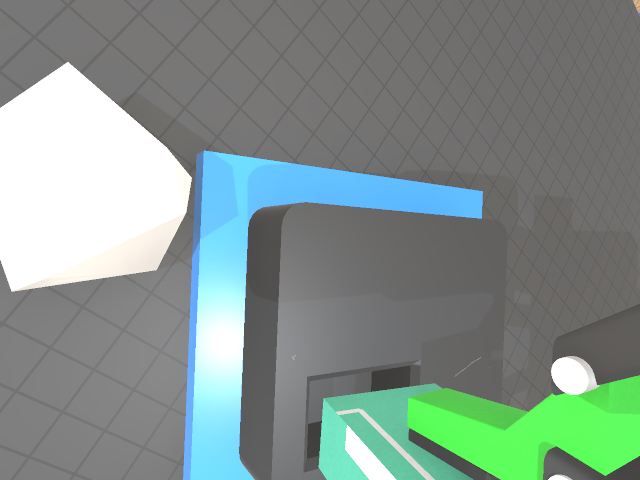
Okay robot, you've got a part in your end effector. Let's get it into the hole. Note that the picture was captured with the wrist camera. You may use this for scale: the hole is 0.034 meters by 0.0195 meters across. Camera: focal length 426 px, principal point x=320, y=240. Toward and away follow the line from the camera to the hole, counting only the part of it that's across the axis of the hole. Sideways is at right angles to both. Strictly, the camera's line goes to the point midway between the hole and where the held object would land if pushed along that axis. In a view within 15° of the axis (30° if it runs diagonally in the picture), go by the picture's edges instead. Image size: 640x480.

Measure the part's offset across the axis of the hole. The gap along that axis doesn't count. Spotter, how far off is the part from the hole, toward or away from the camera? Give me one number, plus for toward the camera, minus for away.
+4.3 mm
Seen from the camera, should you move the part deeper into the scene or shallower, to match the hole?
Deeper
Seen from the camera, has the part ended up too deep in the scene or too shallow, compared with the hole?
Too shallow
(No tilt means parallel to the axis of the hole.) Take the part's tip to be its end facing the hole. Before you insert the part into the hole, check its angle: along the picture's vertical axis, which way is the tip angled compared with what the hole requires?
Up
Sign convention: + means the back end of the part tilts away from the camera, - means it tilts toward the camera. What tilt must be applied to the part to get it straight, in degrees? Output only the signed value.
+3
